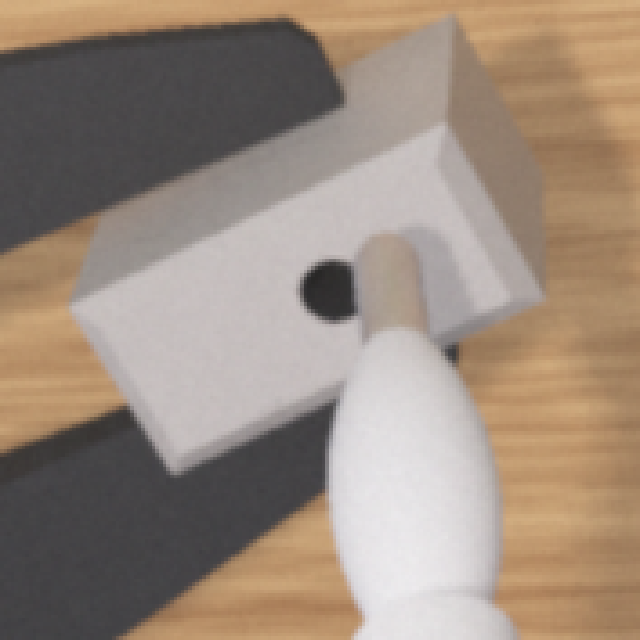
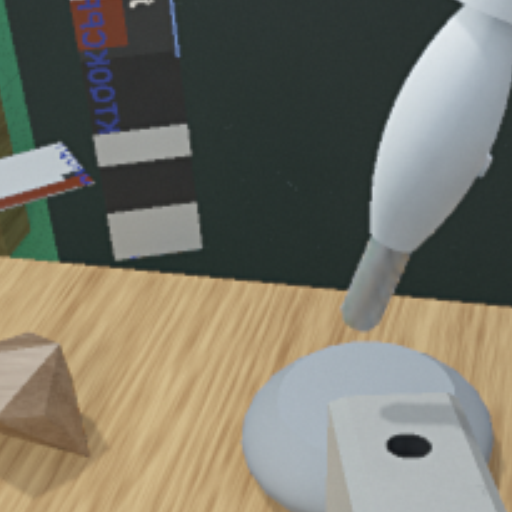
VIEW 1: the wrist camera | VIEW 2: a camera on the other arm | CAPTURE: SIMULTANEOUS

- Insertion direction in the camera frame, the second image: [-0.01, 0.89, 0.46]
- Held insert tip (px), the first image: (385, 251)
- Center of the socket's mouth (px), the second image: (408, 445)
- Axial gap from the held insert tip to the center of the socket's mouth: 12 mm
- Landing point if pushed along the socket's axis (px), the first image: (392, 190)
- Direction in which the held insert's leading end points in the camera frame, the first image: [-0.11, -0.64, 0.76]
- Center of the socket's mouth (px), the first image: (333, 291)
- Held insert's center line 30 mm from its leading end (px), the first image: (423, 560)
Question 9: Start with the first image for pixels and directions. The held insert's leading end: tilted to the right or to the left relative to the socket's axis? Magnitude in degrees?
Left, 9 degrees
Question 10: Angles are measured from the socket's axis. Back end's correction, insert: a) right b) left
b
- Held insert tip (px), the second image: (356, 323)
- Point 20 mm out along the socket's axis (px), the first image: (316, 406)
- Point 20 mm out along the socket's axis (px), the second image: (419, 286)
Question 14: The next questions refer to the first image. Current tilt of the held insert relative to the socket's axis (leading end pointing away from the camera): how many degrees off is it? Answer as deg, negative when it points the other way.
-17
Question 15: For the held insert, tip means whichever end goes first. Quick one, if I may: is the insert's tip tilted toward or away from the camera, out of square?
Toward
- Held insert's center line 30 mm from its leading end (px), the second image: (462, 79)
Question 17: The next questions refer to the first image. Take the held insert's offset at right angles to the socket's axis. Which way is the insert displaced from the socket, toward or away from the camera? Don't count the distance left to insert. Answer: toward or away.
toward
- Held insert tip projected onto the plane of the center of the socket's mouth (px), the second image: (353, 412)
